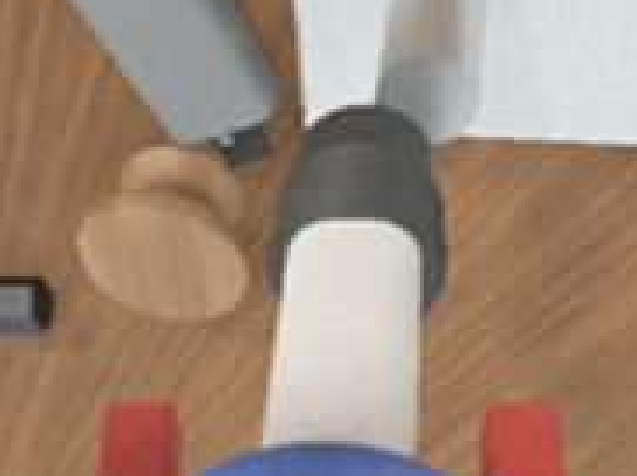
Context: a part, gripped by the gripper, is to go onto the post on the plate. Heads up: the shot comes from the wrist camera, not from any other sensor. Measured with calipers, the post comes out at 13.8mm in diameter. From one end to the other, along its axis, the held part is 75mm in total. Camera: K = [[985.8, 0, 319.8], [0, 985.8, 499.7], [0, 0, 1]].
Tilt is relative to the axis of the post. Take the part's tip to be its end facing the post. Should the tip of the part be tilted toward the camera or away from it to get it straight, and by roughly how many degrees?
Toward the camera, 9.1°
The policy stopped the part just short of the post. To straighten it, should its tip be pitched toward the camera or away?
Its tip should be pitched toward the camera.
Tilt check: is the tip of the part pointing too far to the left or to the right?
left
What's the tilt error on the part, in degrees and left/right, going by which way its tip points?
2.8° left
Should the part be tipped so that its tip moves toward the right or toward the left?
Its tip should move toward the right.
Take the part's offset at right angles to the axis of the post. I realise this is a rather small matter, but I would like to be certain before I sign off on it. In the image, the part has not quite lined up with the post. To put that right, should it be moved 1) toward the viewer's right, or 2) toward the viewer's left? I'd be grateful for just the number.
1
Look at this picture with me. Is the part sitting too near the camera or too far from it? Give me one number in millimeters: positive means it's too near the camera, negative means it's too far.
-9.9 mm
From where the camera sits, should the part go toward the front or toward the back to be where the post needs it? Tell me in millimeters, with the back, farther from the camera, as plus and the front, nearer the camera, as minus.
-9.9 mm
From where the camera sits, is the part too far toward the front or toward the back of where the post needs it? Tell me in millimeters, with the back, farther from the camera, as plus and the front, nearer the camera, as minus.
+9.9 mm
